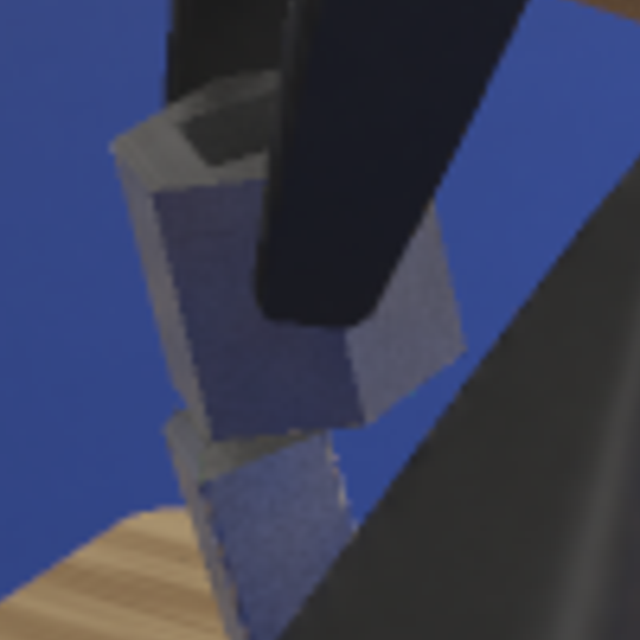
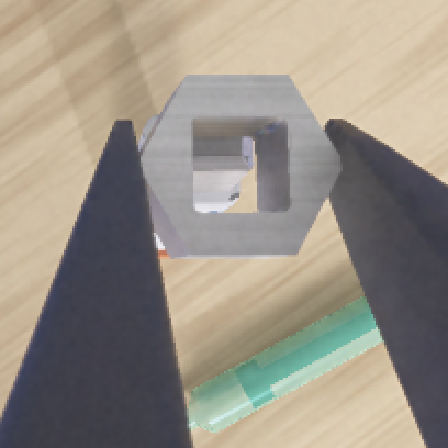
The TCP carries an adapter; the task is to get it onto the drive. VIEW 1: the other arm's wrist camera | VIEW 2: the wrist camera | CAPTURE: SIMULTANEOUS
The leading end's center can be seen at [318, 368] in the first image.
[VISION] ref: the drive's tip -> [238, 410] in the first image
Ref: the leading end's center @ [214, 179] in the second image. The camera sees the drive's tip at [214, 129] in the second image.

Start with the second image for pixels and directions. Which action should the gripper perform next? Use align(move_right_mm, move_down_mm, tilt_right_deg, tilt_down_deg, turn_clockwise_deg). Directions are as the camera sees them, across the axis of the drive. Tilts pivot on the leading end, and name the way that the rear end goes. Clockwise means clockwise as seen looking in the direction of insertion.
align(0.4, -8.1, -1, -3, 0)
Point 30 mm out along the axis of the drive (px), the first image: [152, 122]
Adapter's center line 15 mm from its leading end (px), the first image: [284, 223]
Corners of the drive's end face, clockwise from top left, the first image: [169, 409], [274, 366], [308, 411], [200, 455]
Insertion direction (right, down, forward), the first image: [0.20, 0.91, 0.36]
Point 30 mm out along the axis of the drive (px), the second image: [240, 91]
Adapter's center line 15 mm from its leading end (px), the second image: [229, 170]
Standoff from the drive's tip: 1 mm
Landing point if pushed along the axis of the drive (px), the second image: [213, 180]
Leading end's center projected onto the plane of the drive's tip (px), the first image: [321, 378]
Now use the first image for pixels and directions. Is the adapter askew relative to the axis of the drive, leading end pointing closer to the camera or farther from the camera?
Closer
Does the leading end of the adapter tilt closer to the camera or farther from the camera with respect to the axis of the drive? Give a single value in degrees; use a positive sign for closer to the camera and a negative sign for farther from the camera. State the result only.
2
